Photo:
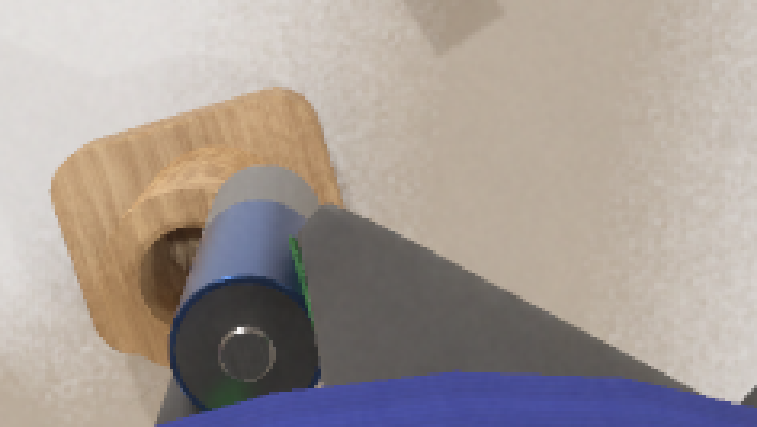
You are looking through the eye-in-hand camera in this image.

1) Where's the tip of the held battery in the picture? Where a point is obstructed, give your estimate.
(266, 218)

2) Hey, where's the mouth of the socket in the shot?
(192, 282)

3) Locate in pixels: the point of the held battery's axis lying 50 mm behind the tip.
(252, 312)

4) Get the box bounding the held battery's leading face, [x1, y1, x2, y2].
[210, 164, 321, 272]

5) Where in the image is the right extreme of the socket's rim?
(247, 284)

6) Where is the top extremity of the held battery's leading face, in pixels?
(267, 164)

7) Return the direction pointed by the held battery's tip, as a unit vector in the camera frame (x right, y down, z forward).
[0.12, -0.31, 0.94]

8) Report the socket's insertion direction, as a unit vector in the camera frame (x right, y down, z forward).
[0.15, -0.29, 0.94]

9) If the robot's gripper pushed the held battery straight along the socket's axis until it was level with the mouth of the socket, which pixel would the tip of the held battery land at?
(267, 212)

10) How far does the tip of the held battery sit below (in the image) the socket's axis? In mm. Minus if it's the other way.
-12.6

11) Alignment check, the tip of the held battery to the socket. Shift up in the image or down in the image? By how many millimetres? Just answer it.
Down, 12.6 mm

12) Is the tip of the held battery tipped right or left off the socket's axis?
Left

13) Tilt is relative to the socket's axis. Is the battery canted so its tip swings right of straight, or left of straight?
Left
